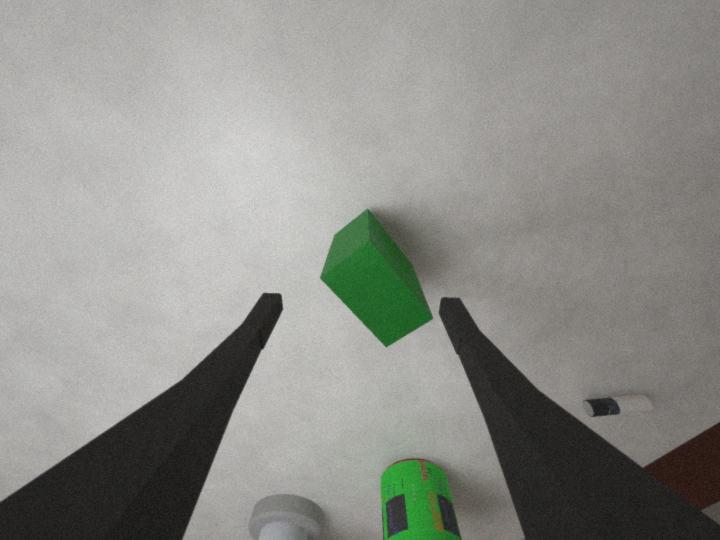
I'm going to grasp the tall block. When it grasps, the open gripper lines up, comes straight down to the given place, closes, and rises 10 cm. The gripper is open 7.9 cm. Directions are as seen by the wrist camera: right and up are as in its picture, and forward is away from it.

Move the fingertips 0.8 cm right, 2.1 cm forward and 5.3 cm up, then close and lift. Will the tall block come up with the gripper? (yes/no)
no
